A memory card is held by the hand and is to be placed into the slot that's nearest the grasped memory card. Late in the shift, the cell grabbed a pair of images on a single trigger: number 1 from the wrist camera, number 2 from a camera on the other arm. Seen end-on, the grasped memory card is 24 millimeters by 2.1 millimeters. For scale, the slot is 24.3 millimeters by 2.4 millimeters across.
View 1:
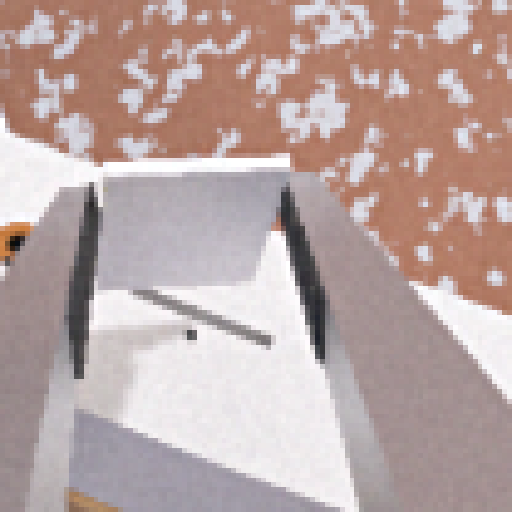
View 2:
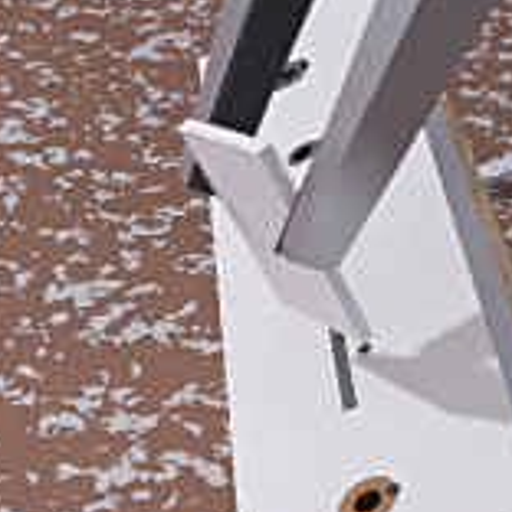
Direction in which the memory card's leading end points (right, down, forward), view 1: [-0.18, 0.55, 0.81]
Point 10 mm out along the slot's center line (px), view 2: (311, 315)
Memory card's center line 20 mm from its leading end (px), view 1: (188, 214)
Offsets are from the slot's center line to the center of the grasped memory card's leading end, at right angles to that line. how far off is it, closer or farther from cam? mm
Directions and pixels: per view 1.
closer, 1 mm
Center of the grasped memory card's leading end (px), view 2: (326, 320)
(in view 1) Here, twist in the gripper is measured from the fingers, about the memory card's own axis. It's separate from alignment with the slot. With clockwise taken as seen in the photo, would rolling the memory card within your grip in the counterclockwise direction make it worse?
Yes
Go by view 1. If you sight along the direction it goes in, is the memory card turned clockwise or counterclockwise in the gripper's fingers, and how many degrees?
Counterclockwise, 3.7 degrees
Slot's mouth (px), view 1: (201, 315)
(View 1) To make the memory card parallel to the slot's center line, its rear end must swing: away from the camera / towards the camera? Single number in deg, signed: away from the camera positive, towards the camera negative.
3.6
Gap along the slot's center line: 1.1 cm
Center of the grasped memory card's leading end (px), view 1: (173, 282)
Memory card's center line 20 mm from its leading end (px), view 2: (263, 208)
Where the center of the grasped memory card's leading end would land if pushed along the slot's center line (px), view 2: (358, 370)
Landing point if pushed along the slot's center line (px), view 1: (170, 318)
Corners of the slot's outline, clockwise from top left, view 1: (134, 282), (275, 336), (269, 348), (128, 294)
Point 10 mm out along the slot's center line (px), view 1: (205, 282)
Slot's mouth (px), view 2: (341, 360)
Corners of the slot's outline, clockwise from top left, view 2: (326, 318), (339, 311), (357, 406), (343, 413)
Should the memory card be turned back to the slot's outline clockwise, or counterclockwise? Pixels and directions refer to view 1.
clockwise
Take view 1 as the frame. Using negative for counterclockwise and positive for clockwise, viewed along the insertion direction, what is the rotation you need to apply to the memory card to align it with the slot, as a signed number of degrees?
+29.6°
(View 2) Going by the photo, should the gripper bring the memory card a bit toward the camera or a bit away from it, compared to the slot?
A bit away from the camera, 5 mm.
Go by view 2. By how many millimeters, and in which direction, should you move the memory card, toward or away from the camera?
5 mm away from the camera
